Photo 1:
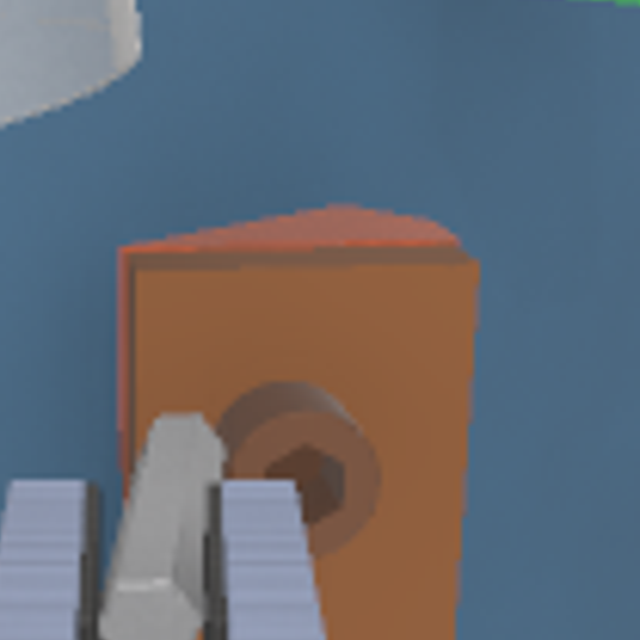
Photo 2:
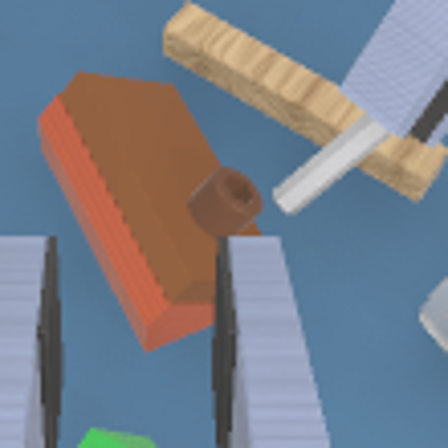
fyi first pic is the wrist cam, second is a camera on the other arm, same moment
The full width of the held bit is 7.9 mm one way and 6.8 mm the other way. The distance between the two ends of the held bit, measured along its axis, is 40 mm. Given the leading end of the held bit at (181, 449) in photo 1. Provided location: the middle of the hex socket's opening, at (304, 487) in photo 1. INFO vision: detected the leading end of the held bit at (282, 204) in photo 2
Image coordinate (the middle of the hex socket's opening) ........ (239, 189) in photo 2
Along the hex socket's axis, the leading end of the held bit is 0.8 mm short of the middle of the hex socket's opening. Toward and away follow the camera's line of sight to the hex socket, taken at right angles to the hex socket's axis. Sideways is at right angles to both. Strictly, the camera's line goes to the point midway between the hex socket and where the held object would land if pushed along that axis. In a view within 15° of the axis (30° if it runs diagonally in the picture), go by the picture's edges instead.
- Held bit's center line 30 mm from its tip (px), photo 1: (158, 575)
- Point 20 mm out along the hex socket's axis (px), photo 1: (353, 569)
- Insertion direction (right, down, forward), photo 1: [-0.13, -0.35, 0.93]
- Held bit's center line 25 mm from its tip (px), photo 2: (362, 137)
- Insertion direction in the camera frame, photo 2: [-0.56, 0.60, 0.58]
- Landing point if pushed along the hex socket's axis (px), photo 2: (280, 206)
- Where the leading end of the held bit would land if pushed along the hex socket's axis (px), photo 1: (180, 446)
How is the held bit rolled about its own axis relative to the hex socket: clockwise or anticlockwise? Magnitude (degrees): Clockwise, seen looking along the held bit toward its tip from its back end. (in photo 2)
Clockwise, 23 degrees
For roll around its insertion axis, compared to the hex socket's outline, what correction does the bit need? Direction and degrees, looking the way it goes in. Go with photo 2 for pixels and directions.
Counterclockwise 23°
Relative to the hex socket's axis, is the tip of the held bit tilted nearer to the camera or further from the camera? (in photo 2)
Nearer
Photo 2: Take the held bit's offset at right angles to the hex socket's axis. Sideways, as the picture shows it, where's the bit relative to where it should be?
Too far right
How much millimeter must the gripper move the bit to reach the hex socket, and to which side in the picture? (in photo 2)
9.6 mm to the left
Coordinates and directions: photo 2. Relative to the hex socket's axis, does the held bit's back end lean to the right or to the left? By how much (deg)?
Right, 6 degrees
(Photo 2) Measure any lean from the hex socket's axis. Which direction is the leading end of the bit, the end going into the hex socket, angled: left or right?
left
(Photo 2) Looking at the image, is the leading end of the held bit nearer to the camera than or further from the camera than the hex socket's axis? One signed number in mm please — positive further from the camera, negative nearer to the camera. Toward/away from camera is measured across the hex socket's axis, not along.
8.0
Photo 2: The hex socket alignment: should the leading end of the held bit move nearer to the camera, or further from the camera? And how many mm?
Nearer, 8.0 mm
